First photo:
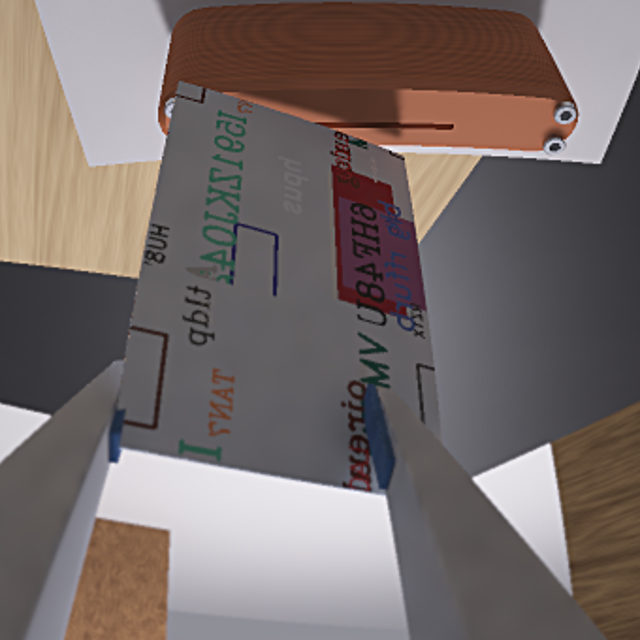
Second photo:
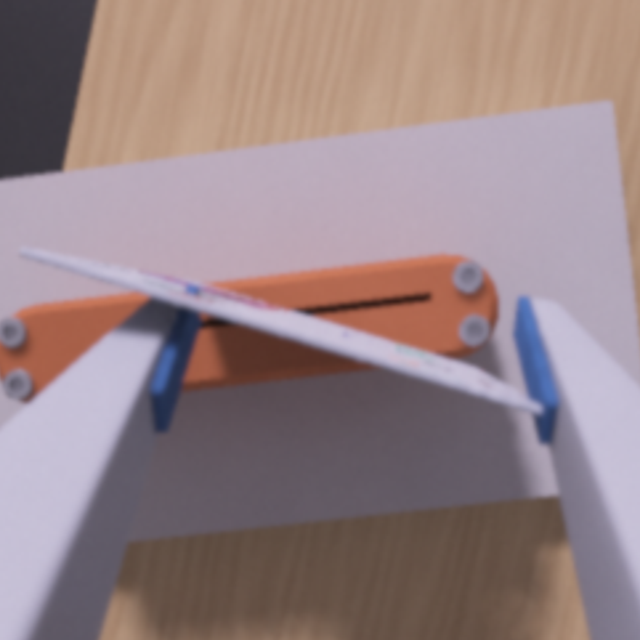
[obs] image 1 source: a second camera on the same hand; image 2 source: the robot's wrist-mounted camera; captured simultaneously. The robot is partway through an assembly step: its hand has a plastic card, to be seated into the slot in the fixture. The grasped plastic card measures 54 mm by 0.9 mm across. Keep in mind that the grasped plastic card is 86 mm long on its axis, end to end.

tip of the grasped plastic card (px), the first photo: (296, 117)
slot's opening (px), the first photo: (334, 125)
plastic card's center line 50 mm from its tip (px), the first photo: (296, 288)
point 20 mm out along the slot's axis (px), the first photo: (341, 185)
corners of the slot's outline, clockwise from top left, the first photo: (216, 126), (451, 124), (450, 129), (217, 132)
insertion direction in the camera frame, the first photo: [0.00, -0.91, 0.42]
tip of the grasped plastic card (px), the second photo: (334, 326)
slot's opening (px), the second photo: (287, 314)
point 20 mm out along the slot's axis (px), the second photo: (271, 308)
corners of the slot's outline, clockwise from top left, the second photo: (149, 326), (427, 292), (428, 301), (150, 335)
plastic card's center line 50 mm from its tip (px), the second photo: (314, 329)
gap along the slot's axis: 1 mm
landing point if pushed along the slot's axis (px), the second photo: (335, 327)
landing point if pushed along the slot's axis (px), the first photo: (296, 114)

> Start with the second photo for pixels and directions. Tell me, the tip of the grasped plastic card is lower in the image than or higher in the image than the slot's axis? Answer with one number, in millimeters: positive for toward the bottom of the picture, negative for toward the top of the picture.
+2

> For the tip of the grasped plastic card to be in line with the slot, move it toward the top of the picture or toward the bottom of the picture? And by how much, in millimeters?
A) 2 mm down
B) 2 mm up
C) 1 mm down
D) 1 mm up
B

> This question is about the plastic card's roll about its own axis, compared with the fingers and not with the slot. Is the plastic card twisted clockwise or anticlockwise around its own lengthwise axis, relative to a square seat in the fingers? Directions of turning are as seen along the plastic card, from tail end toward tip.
clockwise

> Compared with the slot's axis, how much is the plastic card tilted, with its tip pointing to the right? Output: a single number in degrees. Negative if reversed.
-2

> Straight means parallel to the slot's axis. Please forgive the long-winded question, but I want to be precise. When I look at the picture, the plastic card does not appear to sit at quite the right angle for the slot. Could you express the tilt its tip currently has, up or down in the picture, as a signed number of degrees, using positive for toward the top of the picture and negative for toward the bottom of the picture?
+2°

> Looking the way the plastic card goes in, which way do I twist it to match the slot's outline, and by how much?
Counterclockwise, 24°

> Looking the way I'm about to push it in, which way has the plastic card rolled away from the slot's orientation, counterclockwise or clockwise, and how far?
Clockwise, 24°.
